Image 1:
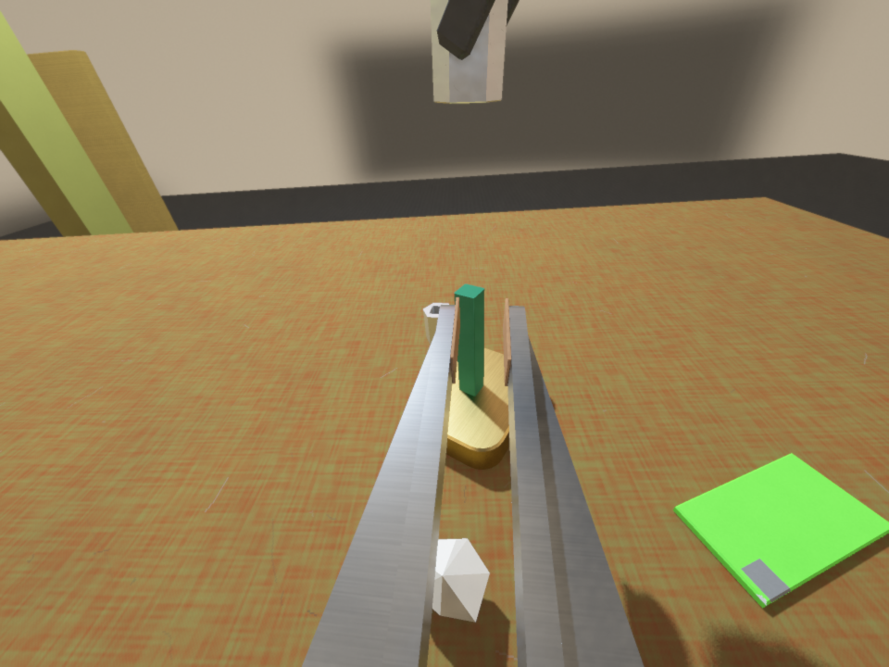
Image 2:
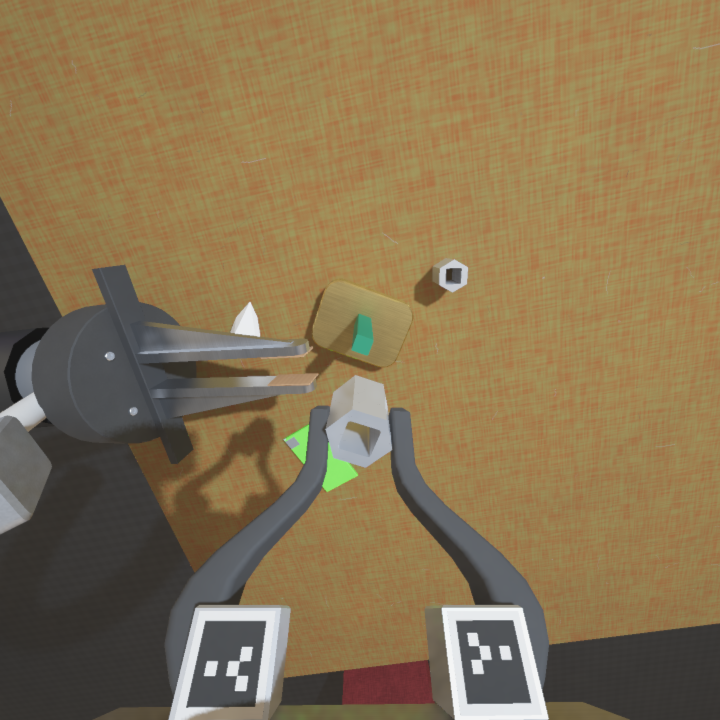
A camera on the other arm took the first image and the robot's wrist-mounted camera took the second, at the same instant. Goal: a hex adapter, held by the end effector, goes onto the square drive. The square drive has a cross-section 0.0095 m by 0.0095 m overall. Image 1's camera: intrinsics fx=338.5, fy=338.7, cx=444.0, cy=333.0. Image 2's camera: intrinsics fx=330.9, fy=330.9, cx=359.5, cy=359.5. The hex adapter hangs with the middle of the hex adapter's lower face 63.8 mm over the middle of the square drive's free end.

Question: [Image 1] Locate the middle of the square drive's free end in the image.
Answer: (469, 290)

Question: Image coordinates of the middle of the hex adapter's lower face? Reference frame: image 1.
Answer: (467, 101)

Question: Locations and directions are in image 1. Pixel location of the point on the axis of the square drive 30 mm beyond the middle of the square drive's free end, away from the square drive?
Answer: (467, 216)

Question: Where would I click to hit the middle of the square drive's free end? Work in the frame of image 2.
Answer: (362, 345)

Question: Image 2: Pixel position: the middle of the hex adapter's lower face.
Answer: (360, 400)

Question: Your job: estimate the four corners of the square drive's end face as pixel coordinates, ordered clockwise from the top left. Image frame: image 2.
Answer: (357, 334), (374, 340), (367, 356), (351, 350)

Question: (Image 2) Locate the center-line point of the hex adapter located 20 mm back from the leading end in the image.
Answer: (359, 433)

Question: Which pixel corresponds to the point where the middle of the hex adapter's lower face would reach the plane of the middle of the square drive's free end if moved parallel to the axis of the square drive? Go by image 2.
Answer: (361, 346)

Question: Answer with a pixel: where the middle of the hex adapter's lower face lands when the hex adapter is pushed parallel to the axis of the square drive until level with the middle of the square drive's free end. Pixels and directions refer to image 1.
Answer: (471, 291)

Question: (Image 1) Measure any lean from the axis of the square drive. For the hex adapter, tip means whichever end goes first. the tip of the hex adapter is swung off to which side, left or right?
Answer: left

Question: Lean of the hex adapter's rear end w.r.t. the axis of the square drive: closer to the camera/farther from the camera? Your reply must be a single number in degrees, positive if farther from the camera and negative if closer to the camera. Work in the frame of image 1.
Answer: -1

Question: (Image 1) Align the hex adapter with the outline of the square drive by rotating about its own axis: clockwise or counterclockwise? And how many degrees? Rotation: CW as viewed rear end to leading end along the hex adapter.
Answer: clockwise, 1 degree

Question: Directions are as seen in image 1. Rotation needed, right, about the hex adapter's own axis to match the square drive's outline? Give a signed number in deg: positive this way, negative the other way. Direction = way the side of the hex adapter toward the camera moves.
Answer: -1

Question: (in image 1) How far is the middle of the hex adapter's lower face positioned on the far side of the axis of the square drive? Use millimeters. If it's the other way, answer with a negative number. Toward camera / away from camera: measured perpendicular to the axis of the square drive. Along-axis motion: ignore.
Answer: -0.6

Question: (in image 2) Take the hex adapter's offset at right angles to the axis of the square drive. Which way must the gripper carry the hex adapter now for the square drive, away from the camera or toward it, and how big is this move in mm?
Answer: Toward the camera, 0.9 mm.

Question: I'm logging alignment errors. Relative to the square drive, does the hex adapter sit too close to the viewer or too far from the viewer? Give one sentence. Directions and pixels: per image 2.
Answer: It sits too far from the viewer.
